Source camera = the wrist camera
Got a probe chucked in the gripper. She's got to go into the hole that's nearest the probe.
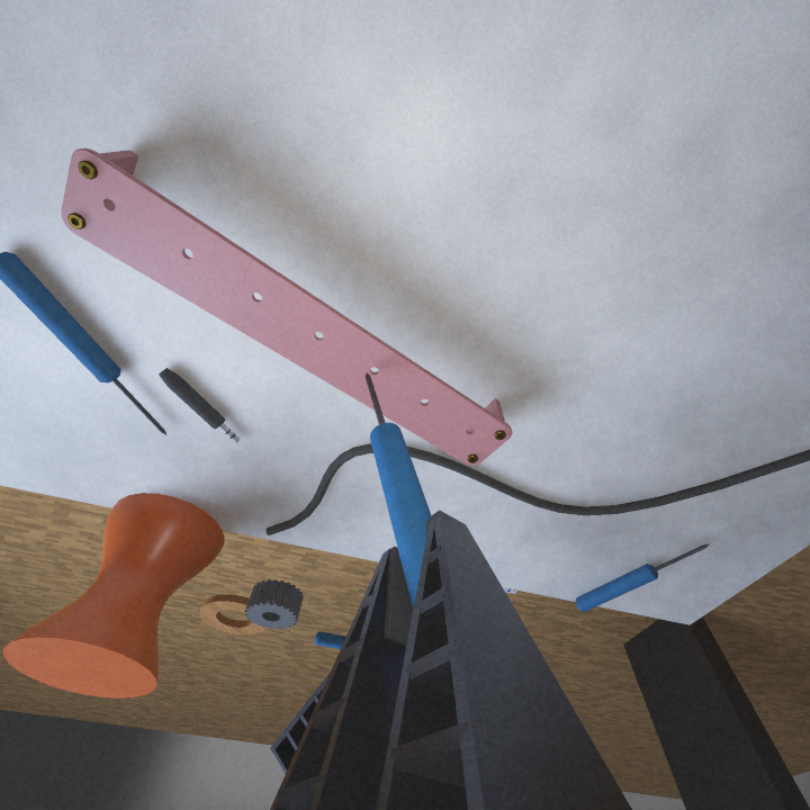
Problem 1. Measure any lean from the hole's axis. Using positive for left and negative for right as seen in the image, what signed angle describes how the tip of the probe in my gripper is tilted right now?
15°
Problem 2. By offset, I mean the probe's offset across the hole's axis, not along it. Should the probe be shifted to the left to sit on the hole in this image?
No
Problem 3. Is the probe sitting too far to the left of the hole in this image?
Yes
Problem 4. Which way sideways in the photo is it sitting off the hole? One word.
left
